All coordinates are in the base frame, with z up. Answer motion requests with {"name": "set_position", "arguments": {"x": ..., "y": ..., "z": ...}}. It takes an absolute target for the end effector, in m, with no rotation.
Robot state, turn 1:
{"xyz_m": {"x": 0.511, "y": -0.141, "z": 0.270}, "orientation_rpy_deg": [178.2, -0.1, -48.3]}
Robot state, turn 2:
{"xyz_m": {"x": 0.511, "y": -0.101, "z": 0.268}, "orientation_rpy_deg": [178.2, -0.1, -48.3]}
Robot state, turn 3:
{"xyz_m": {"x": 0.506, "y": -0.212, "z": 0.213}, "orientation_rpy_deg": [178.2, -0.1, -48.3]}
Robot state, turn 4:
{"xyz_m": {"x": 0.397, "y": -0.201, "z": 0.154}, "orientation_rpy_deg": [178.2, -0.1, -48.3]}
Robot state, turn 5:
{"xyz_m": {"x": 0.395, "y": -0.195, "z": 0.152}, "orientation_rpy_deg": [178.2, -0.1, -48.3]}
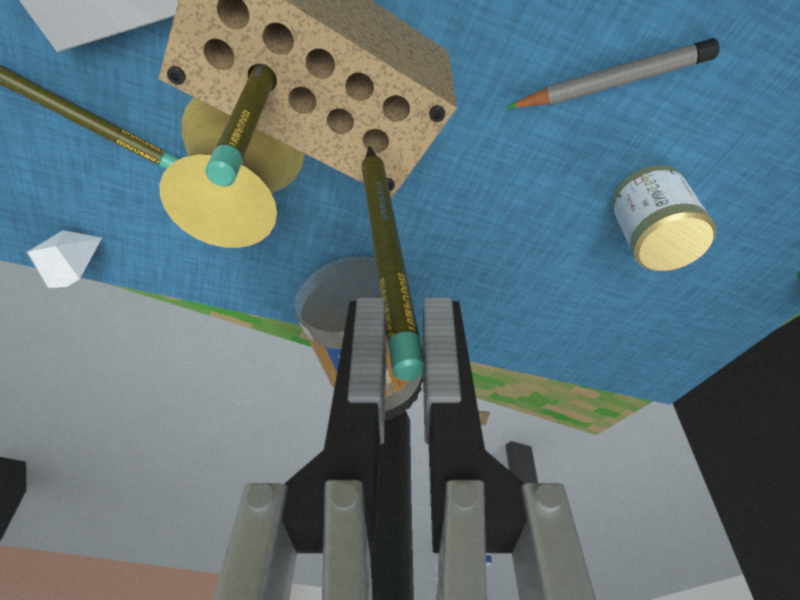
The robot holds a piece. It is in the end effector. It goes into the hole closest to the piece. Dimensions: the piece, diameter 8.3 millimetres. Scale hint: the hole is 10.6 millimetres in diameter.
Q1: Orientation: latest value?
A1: [178.2, -0.1, -48.3]
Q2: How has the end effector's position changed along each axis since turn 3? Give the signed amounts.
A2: {"x": -0.111, "y": 0.017, "z": -0.061}
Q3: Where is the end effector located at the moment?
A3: {"x": 0.395, "y": -0.195, "z": 0.152}
